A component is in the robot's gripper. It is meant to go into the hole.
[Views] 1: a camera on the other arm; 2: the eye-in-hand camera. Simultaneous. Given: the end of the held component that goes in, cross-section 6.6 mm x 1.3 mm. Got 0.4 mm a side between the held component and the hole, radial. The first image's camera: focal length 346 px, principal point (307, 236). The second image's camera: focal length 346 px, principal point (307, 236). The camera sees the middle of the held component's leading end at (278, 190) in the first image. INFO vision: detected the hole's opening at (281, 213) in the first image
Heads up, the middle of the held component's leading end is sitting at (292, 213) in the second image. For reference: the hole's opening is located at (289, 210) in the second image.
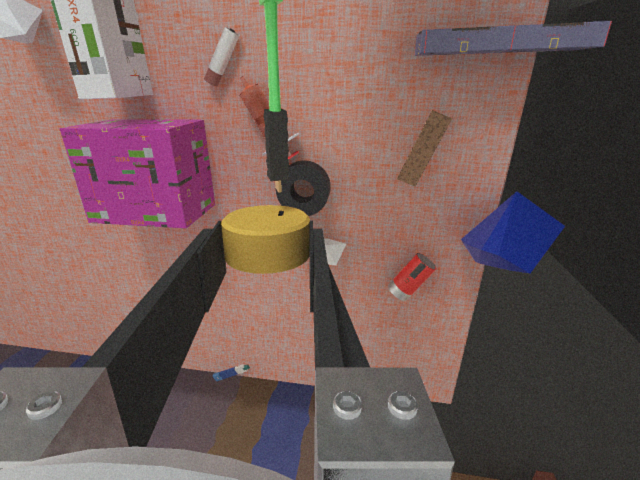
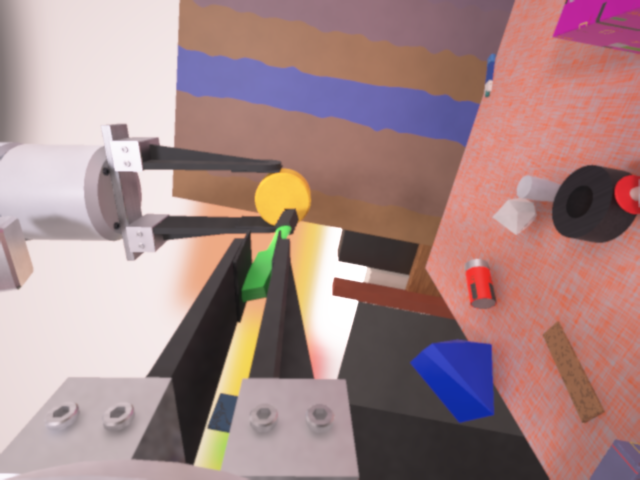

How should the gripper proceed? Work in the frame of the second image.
Swing the component's back end 5° right, pivoting on its tip. Turn it 16° clockwise, as seen from its back end. Shift the component 1.5 mm left and 1.1 mm farther from the camera. Then guide it straight in.
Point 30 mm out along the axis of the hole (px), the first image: (278, 135)
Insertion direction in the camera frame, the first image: [0.00, 0.93, 0.37]
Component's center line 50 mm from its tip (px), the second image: (276, 244)
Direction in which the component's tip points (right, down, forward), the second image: [0.10, -0.35, 0.93]
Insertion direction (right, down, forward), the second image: [0.00, -0.36, 0.93]
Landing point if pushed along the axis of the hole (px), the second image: (292, 208)
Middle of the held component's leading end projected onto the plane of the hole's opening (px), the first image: (279, 212)
